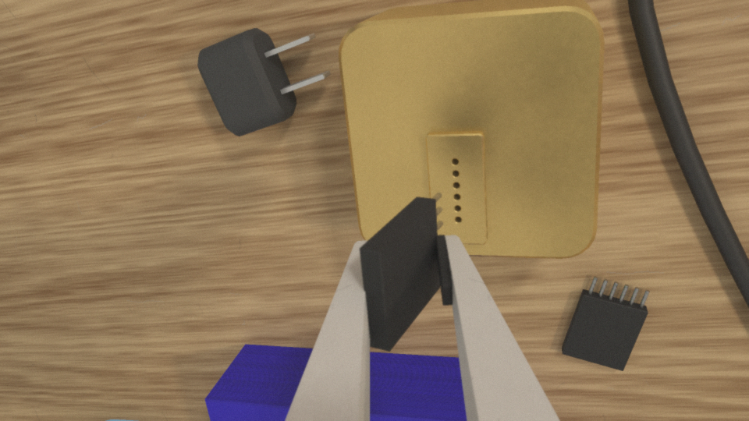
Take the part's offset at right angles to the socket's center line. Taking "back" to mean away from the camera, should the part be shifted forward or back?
back
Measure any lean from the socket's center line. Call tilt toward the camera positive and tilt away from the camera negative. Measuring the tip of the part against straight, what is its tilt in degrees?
+5°
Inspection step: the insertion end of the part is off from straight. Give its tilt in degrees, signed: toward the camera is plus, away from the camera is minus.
5°
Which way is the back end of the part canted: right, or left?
It's canted left.
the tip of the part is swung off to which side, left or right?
right
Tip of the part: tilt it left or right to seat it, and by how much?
Left by 12°
